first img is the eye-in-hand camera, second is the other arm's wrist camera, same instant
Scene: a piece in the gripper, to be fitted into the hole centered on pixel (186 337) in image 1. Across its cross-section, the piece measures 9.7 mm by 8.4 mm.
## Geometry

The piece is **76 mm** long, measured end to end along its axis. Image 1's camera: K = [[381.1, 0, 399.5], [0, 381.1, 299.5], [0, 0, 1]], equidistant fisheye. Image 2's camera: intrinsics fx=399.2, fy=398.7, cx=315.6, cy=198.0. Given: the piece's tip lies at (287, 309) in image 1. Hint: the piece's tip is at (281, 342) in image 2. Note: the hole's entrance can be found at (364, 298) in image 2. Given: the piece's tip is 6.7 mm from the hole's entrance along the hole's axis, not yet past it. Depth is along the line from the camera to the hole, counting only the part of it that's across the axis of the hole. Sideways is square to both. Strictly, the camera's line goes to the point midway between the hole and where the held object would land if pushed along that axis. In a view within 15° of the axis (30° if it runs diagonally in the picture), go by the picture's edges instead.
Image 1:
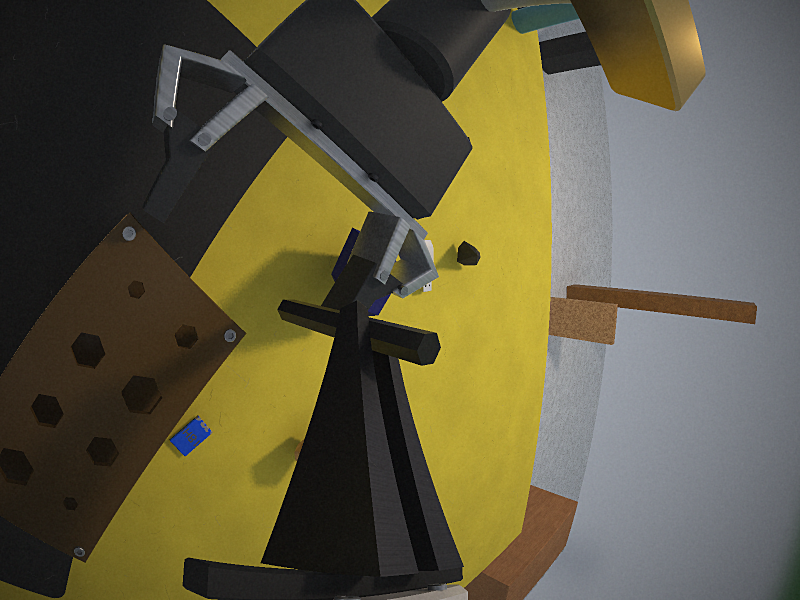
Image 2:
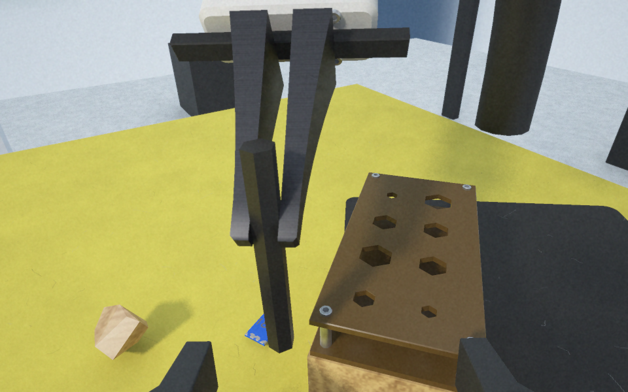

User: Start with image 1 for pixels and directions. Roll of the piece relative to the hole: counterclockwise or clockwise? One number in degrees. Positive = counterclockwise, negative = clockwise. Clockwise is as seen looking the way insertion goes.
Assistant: 12

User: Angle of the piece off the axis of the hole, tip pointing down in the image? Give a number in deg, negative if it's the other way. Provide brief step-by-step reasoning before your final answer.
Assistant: Tip at (287, 309)
50 mm back along its center line: (364, 331)
If it were straight, that would be at (362, 328)
The difference has a component of 1.5 px down in the image
At about 3.22 px/mm, that's 1.5 / 3.22 = 0.5 mm
Its rear end leans asin(0.5 / 50) = 1° that way, so its tip points up in the image
Answer: -1

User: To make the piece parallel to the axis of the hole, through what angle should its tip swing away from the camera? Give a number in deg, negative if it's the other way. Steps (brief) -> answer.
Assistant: Tip at (287, 309)
50 mm back along its center line: (364, 331)
If it were straight, that would be at (362, 328)
The difference has a component of 2.9 px away from the camera
At about 2.51 px/mm, that's 2.9 / 2.51 = 1.2 mm
Its rear end leans asin(1.2 / 50) = 1° that way, so its tip points towards the camera
Answer: 1

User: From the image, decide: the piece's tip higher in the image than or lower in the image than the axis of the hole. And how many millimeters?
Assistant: Higher, 26.7 mm

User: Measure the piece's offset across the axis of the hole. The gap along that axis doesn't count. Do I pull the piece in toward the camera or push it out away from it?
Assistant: Pull it in toward the camera, 33.1 mm.

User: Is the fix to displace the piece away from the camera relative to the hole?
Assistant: No

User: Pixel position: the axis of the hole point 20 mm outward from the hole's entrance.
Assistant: (198, 348)

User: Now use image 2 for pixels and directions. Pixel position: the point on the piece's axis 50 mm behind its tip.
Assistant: (267, 228)

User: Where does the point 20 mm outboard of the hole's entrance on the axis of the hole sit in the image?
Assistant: (366, 262)

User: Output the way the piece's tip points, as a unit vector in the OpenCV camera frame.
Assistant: [0.04, 0.85, 0.52]

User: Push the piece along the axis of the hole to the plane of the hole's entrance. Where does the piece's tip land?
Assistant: (282, 354)

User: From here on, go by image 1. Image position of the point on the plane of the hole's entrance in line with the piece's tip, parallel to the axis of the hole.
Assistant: (280, 307)

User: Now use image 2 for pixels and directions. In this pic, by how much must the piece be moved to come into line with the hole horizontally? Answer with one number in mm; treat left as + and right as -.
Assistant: -32.0 mm

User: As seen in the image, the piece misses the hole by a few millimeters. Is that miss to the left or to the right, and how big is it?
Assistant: To the left, 32.0 mm
